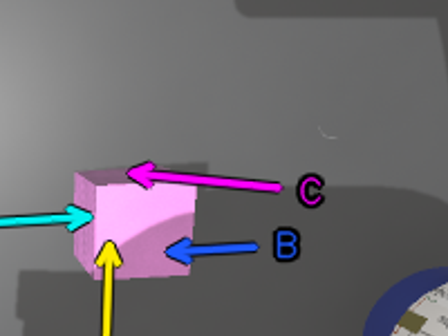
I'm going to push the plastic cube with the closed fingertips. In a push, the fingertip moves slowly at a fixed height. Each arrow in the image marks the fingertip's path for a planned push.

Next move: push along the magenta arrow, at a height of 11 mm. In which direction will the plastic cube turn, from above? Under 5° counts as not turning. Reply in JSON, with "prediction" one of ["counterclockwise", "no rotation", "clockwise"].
{"prediction": "counterclockwise"}
